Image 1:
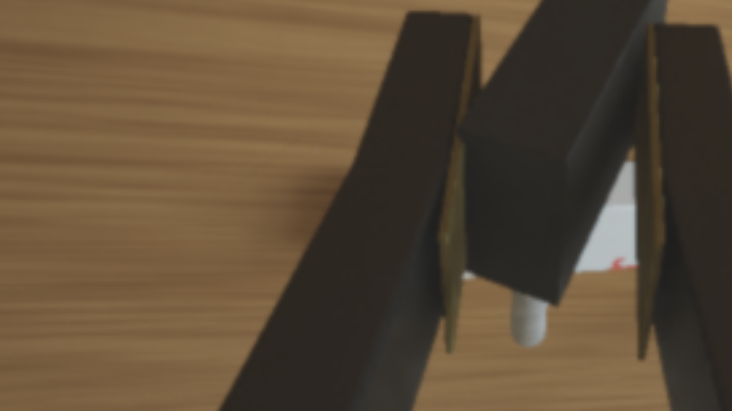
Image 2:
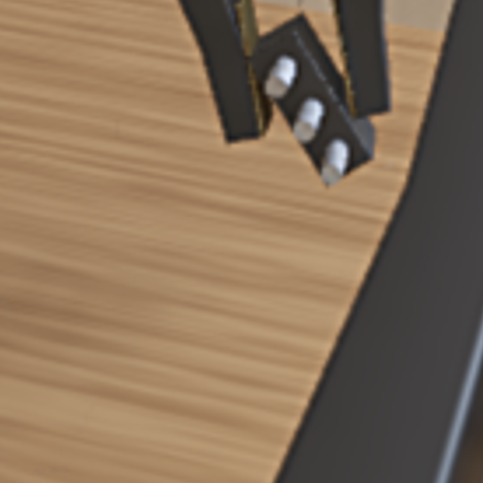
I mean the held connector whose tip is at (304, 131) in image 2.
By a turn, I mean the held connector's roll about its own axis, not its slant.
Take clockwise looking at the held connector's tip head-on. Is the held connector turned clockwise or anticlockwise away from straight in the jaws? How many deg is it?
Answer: anticlockwise, 20.6°

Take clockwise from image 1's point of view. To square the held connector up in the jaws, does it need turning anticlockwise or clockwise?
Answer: anticlockwise

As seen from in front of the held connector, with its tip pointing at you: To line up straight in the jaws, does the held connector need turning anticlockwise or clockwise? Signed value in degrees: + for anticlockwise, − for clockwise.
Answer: -20.6

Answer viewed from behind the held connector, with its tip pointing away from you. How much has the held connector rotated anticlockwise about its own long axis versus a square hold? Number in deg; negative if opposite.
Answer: -20.6
